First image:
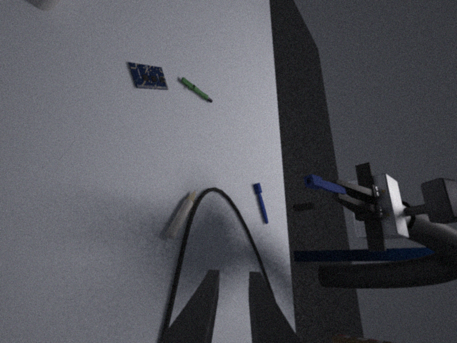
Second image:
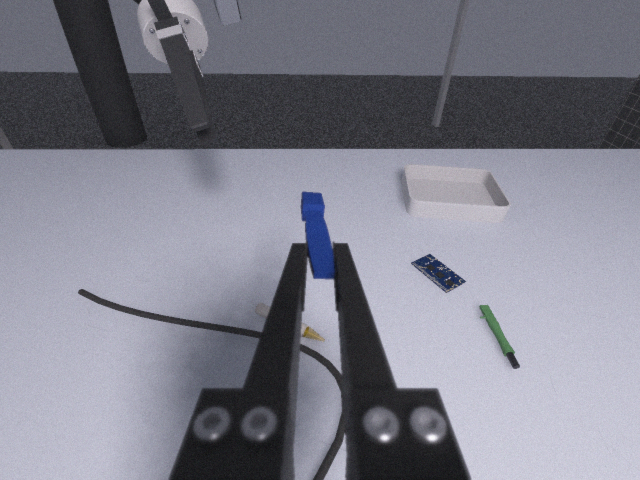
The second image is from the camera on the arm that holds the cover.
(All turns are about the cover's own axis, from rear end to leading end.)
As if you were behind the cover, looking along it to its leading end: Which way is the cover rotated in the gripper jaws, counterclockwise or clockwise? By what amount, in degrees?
6° clockwise
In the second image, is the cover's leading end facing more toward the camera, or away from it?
away
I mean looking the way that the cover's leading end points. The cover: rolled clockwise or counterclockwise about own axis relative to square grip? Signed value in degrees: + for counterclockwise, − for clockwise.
-6
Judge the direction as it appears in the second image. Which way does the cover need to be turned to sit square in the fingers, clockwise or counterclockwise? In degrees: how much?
6° counterclockwise
